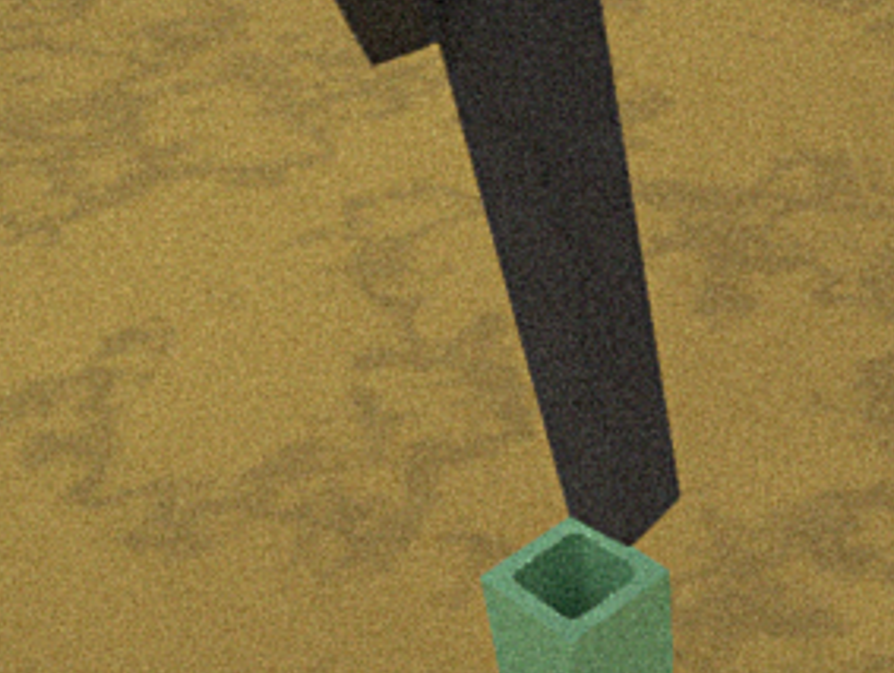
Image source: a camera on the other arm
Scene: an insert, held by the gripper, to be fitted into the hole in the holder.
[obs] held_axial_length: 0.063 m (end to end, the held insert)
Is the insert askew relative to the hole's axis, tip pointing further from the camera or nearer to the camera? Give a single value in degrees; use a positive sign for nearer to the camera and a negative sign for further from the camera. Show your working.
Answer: If it were straight, the insert would be seen about 49° from end-on
It's seen about 44° from end-on
Its upper end leans 49 - 44 = 5° nearer to the camera, so its tip points further from the camera
Final answer: -5
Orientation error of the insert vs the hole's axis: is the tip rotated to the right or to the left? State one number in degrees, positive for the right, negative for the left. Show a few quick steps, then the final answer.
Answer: Tip at (624, 504)
30 mm back along its center line: (567, 240)
If it were straight, that would be at (604, 216)
The difference has a component of 40.1 px to the left
At about 12.66 px/mm, that's 40.1 / 12.66 = 3.2 mm
Its upper end leans asin(3.2 / 30) = 6° that way, so its tip points to the right
Final answer: +6
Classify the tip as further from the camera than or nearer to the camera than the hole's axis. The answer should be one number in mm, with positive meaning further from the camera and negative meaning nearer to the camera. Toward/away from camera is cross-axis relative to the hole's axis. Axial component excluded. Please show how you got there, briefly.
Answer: Tip at (624, 504), hole at (574, 573)
Gap along the axis ≈ 7.0 mm
Pushed straight in, it lands at (627, 555)
Its miss has a component of 13.3 px further from the camera
Scale that way ≈ 6.73 px/mm
Offset = 13.3 / 6.73 = 2.0 mm
Final answer: +2.0
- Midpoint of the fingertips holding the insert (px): (511, 2)
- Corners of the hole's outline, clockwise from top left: (507, 575), (577, 528), (642, 571), (571, 622)
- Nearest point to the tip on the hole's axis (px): (568, 522)
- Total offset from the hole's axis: 5.9 mm
